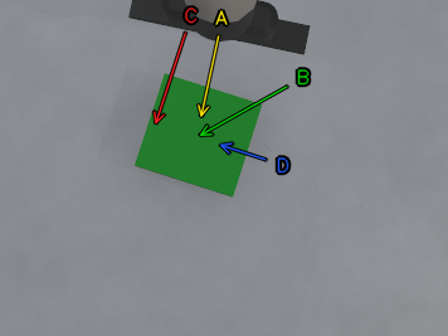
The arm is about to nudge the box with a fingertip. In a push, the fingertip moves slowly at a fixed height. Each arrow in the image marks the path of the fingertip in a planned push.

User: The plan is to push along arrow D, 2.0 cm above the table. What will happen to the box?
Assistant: It slides along with almost no turn.
